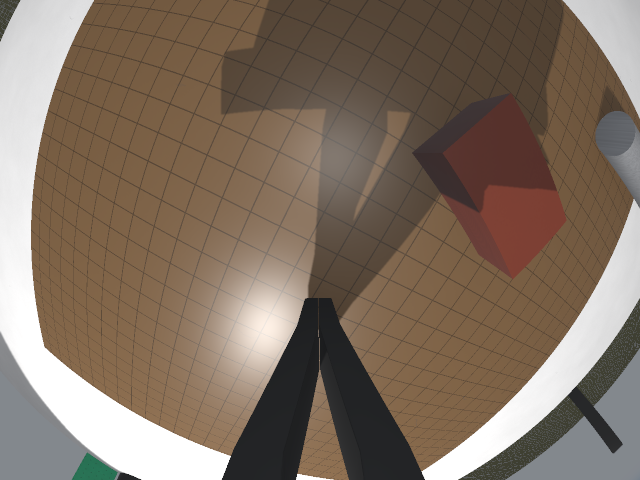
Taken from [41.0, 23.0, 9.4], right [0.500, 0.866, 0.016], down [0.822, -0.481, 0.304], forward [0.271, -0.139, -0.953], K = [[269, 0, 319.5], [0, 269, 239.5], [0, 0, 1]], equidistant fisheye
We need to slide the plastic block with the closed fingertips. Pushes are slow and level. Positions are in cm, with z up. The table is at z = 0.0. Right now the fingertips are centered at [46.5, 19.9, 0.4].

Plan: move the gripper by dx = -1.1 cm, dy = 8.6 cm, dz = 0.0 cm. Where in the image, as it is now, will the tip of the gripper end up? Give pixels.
[492, 194]

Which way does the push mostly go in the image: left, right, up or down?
right

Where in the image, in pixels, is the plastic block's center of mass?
[497, 185]

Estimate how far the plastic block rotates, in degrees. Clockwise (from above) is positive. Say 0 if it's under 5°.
-22

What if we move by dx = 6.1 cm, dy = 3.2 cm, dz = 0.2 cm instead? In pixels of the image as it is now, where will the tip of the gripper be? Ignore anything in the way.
[433, 374]
